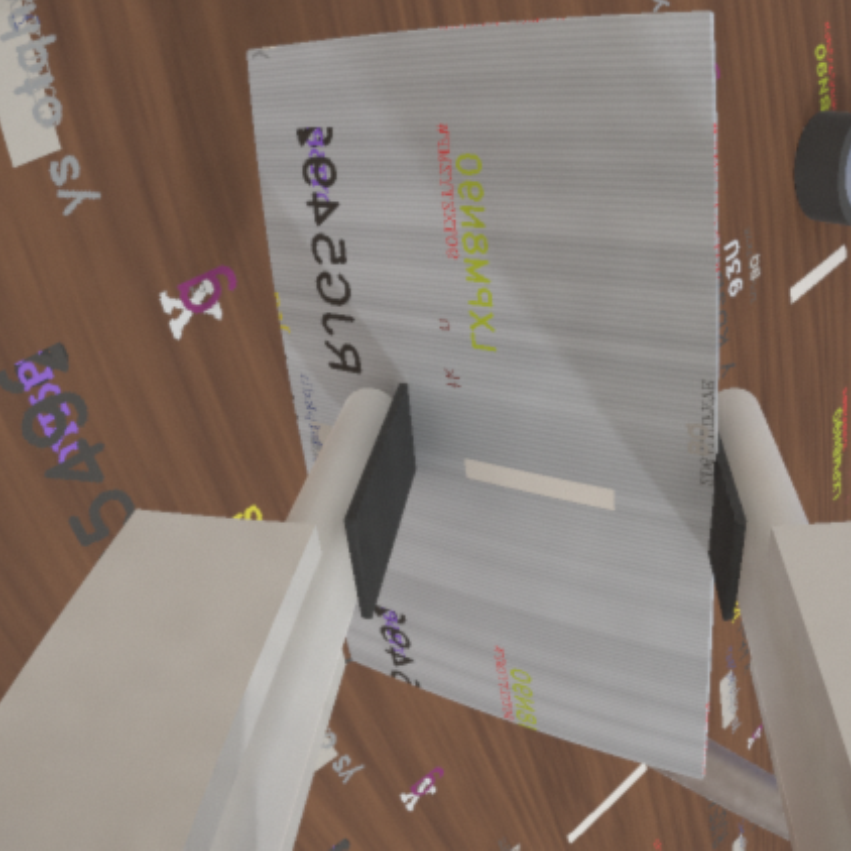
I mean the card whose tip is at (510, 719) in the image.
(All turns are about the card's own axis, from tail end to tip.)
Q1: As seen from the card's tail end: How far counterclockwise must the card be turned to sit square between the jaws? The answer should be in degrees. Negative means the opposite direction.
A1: 27

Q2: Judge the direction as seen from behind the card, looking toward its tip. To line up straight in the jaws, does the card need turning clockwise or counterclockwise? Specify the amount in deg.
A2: Counterclockwise, 27°
